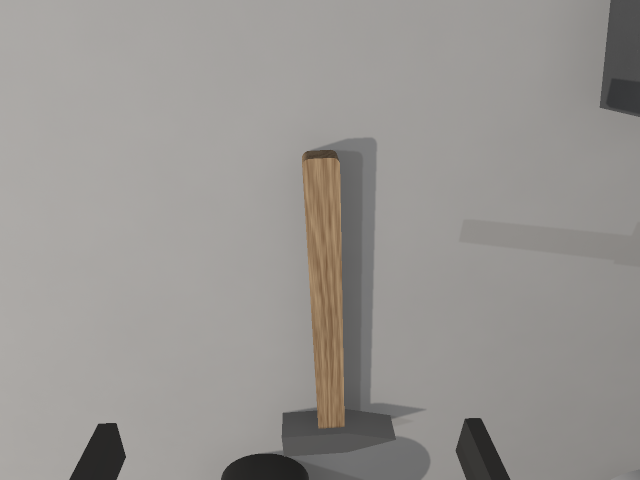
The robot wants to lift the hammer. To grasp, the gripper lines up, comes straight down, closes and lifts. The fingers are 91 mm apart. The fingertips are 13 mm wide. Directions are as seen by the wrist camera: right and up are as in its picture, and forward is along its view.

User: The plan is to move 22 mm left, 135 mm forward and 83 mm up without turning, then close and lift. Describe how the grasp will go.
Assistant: It swings in the fingers, since they grip too far from its center of mass.

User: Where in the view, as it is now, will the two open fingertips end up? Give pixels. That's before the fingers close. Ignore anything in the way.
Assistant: [197, 190] and [347, 192]
